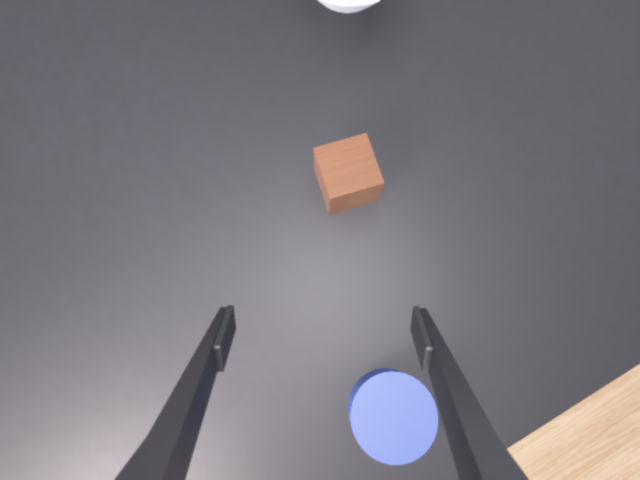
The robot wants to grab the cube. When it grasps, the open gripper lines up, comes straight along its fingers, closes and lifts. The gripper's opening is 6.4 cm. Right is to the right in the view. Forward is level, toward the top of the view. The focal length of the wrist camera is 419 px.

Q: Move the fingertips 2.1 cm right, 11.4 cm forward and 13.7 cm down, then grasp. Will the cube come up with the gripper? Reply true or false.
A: true

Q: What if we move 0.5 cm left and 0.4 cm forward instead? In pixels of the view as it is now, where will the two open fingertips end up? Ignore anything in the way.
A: [222, 306] and [397, 307]

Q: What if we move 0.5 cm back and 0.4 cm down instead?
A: [236, 330] and [409, 331]

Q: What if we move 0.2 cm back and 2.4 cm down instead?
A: [246, 324] and [399, 325]

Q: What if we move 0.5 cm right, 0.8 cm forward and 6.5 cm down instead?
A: [270, 306] and [393, 307]
